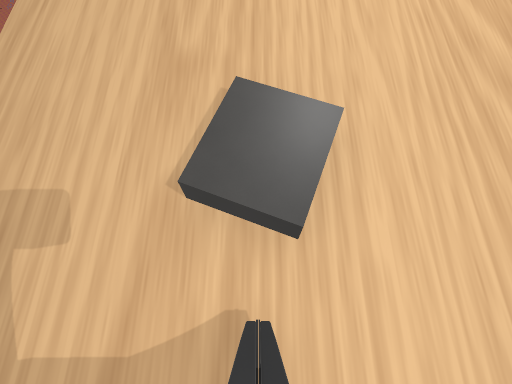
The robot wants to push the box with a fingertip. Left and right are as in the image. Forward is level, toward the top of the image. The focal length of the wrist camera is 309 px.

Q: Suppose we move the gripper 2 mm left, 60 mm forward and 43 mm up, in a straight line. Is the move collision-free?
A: Yes.

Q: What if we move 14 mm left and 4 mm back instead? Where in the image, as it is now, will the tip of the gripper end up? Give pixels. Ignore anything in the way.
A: [229, 342]
